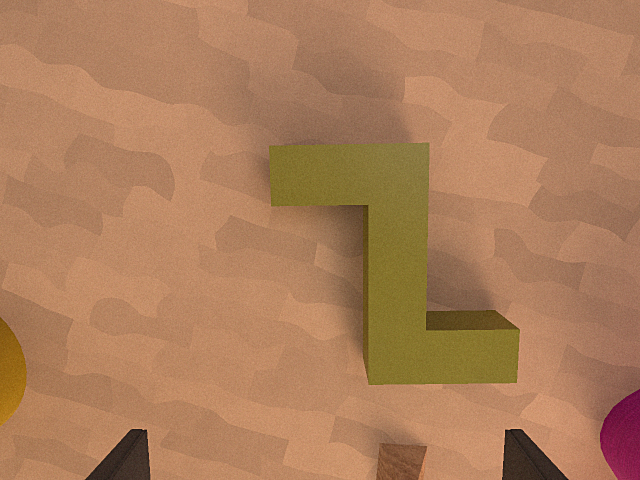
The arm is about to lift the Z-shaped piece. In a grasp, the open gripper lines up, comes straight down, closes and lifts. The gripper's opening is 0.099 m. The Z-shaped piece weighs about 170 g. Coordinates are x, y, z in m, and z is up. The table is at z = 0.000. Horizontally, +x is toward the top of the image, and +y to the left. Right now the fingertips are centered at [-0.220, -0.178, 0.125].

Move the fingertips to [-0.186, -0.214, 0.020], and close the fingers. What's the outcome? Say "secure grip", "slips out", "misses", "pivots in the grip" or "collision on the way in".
secure grip

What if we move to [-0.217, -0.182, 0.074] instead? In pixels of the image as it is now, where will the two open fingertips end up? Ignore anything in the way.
[211, 374] and [459, 374]

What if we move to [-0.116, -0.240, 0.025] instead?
[351, 128] and [559, 127]

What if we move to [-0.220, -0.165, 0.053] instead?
[184, 358] and [404, 357]

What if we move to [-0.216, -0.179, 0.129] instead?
[145, 467] and [513, 467]

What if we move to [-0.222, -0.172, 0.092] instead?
[169, 410] and [445, 410]
